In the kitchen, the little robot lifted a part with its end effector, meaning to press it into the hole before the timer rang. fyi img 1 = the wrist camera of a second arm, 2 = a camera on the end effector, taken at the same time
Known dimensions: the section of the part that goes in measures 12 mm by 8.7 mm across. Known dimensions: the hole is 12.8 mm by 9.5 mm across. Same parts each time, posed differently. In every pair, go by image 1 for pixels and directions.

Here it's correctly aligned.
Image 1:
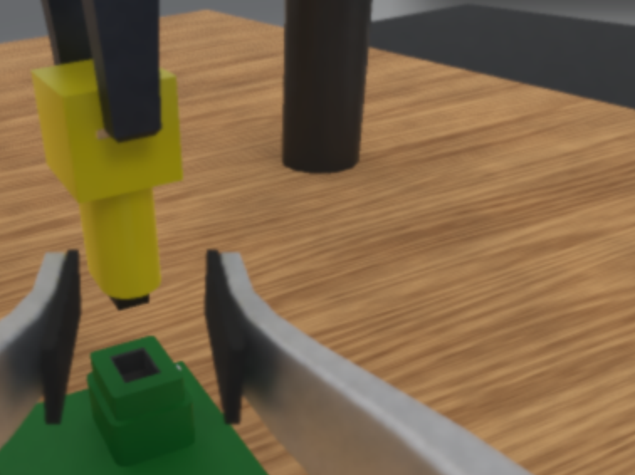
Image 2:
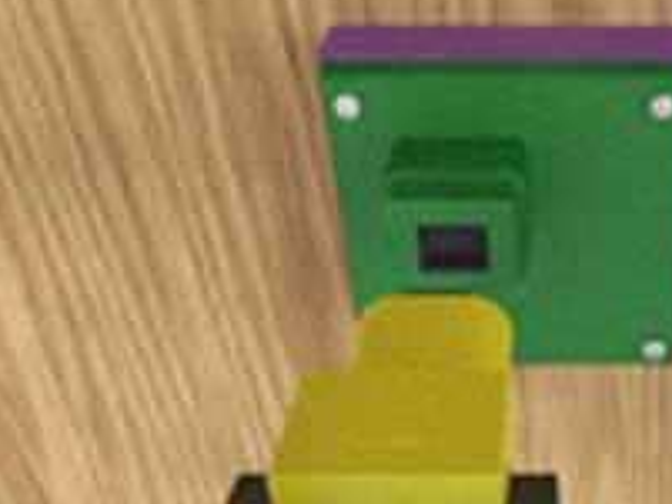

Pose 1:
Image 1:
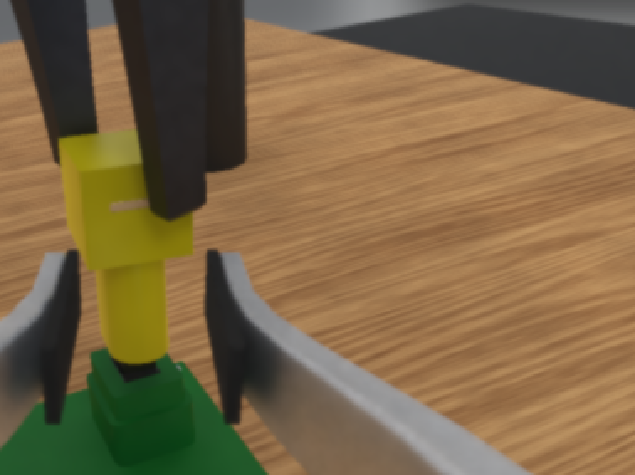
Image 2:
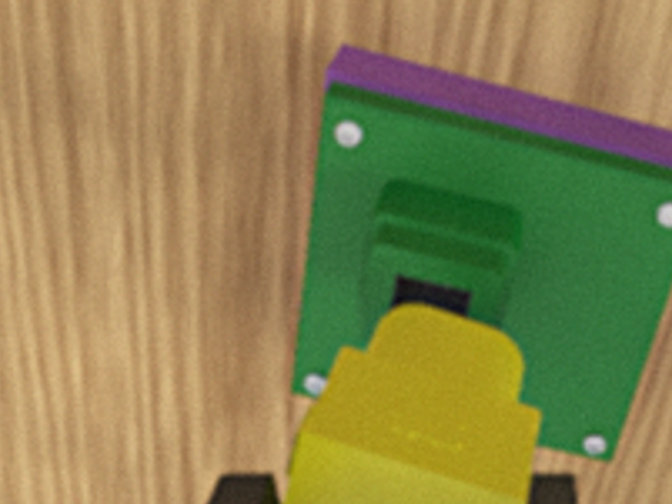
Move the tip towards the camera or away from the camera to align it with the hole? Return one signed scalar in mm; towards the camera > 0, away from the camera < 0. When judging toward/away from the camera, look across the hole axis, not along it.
-5.7
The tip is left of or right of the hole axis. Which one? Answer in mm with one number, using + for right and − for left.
0.2
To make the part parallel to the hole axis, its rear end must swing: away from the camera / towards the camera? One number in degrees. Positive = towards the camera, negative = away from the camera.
3.2
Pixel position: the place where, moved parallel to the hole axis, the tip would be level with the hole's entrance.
(137, 376)
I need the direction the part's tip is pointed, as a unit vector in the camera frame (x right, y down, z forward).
[0.05, 0.89, 0.46]

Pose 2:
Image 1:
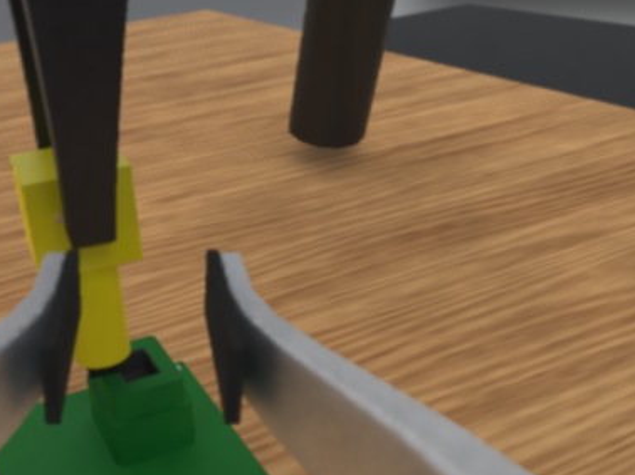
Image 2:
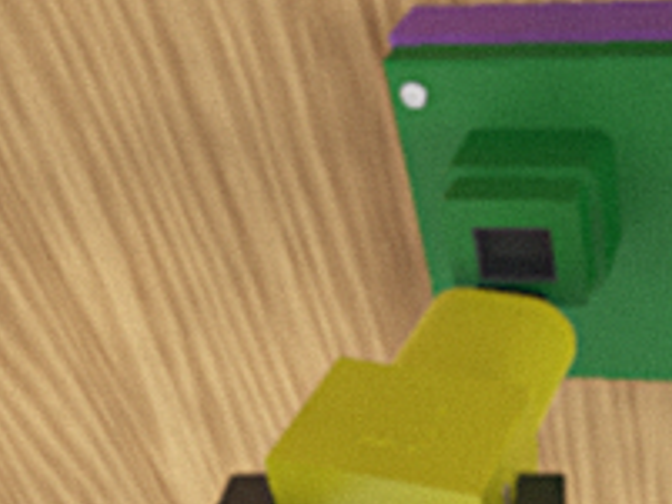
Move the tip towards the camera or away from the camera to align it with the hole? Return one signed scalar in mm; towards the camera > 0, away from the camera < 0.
-1.5
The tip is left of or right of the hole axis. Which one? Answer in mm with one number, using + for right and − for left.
-9.2
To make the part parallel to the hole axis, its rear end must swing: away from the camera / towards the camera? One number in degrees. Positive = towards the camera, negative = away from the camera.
4.3
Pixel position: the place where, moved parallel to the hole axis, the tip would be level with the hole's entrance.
(102, 372)
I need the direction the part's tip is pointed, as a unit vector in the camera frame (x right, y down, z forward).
[0.12, 0.89, 0.45]

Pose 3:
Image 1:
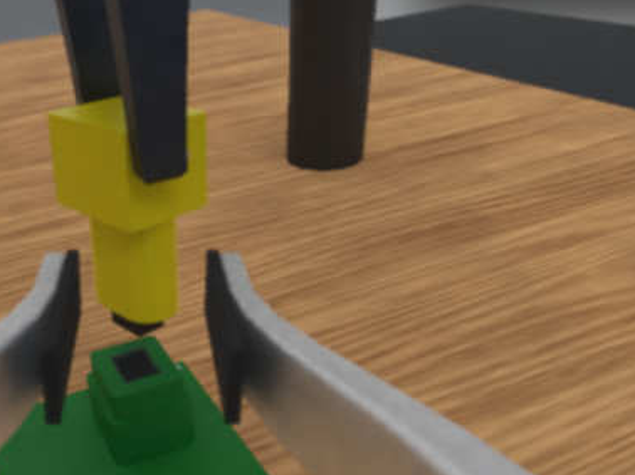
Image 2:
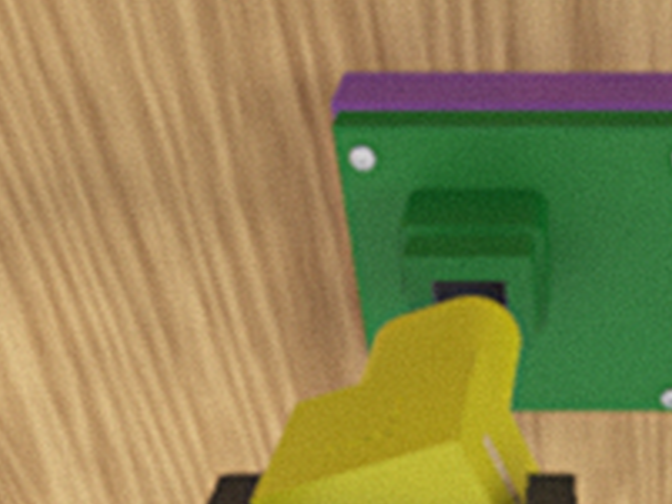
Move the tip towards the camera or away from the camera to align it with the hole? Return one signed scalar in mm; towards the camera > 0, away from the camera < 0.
2.8
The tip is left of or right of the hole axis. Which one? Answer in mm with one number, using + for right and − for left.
2.2
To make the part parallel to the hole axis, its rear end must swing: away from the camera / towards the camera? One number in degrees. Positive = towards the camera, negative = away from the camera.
2.7
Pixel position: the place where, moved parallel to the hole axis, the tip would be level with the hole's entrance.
(141, 357)
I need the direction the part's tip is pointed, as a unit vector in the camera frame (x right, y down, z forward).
[0.05, 0.88, 0.47]
